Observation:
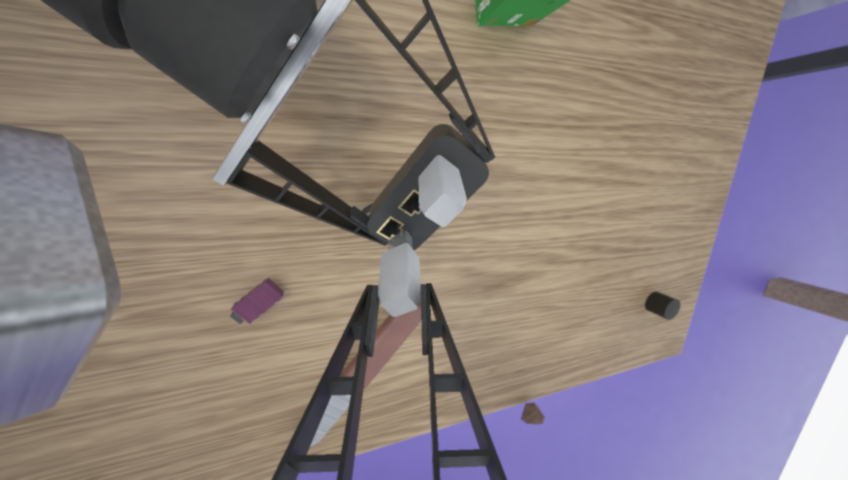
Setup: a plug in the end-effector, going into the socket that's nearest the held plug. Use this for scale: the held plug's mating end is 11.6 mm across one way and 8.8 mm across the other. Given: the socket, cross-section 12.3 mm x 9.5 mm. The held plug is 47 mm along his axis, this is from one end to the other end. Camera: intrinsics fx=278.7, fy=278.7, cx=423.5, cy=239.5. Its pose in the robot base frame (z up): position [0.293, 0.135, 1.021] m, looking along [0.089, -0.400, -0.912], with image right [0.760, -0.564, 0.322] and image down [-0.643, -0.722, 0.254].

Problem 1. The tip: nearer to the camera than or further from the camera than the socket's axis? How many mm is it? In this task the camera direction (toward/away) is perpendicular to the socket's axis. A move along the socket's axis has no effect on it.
further, 3.6 mm
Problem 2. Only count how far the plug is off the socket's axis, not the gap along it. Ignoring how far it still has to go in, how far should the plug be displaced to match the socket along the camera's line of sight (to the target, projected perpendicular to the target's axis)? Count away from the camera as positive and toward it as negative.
-3.6 mm
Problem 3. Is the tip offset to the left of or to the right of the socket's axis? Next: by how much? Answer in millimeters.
right, 6.2 mm
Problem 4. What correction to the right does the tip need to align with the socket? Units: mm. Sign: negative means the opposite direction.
-6.2
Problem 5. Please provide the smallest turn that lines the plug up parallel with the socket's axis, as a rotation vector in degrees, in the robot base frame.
[0, -2, -1]
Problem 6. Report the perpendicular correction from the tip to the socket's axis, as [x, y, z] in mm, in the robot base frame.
[-2.5, 6.7, 0.0]
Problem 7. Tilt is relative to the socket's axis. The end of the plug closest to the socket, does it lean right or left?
It leans left.
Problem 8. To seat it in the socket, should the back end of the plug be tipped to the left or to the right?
left
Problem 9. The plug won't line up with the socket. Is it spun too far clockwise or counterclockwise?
It's spun 24.6° too far clockwise.
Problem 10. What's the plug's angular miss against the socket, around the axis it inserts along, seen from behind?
24.6 degrees clockwise
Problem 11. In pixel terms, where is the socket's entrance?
[390, 228]
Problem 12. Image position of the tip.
[400, 238]
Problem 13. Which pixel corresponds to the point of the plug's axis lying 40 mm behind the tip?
[399, 293]
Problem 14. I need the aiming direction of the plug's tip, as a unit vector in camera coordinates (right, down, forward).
[-0.06, -0.64, 0.77]
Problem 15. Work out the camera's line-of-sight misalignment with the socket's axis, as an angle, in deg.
37.9 degrees
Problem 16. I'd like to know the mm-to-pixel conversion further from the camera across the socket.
1.4
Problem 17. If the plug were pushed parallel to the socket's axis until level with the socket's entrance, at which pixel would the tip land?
[400, 234]
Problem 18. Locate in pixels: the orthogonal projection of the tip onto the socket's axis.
[389, 232]
